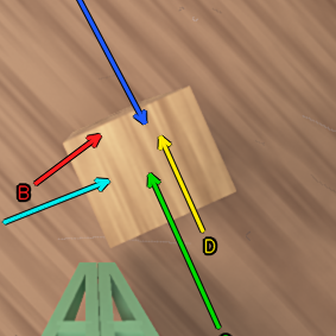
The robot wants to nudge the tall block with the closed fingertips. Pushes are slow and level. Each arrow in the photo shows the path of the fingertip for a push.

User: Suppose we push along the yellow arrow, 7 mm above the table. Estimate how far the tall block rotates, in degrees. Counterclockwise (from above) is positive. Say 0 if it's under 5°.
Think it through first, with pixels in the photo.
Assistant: The push goes from [202, 230] to [160, 137].
In the photo, it goes mostly up.
The center of mass is at [132, 153]. Projected to the push's height, it's at [124, 147].
The push's line passes right of the center of mass.
Pushing up, right of the center of mass, turns it counterclockwise.
Answer: 21
